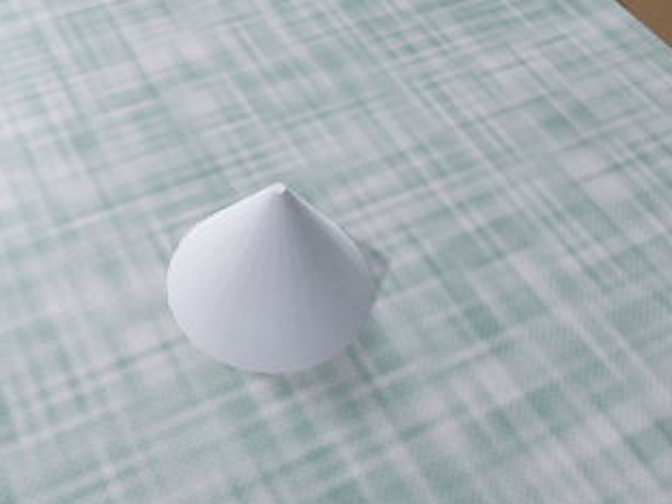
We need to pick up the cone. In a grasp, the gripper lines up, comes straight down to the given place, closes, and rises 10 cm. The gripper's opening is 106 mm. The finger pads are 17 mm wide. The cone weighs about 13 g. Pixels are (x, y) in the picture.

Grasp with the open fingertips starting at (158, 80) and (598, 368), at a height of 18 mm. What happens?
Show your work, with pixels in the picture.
Way in: clear.
The fingers overlap it by 5 mm from their tips.
They meet a corner or a slope.
That's too steep for friction to hold.
Answer: It slips out as the fingers close.
